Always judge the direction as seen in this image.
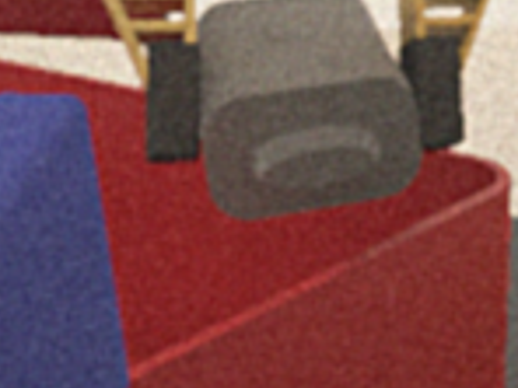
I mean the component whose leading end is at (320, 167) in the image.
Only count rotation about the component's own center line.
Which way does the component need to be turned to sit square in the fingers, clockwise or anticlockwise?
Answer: Clockwise
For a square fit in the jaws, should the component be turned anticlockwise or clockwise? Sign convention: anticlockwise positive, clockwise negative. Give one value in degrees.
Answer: -7
